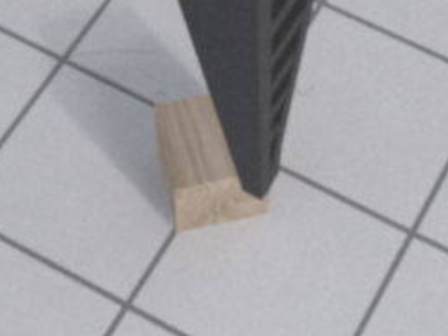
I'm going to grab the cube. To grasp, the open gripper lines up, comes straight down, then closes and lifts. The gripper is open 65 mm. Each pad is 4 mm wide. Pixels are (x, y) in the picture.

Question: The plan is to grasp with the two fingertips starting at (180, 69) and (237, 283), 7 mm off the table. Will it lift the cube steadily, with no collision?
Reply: Yes
